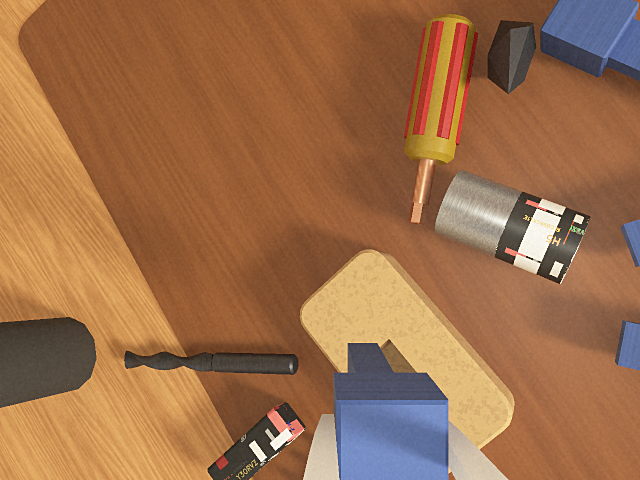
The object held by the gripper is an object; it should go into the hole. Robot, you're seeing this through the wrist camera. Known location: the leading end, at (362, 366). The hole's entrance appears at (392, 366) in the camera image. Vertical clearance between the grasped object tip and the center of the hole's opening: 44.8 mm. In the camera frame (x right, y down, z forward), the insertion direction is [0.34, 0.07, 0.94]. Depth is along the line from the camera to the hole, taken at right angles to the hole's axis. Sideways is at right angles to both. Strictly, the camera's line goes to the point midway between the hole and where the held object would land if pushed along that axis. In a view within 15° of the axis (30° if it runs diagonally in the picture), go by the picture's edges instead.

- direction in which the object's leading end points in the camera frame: [0.00, 0.00, 1.00]

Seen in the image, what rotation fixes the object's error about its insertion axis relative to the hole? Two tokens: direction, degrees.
anticlockwise 42

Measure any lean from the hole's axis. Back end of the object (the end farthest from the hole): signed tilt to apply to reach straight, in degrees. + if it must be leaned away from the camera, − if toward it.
16°

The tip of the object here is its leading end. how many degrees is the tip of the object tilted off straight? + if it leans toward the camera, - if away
-16°
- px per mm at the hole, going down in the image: 2.2
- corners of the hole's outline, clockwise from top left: (366, 358), (389, 338), (419, 375), (395, 394)
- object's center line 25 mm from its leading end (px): (367, 380)
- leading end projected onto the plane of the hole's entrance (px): (388, 354)
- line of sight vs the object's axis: 12 degrees
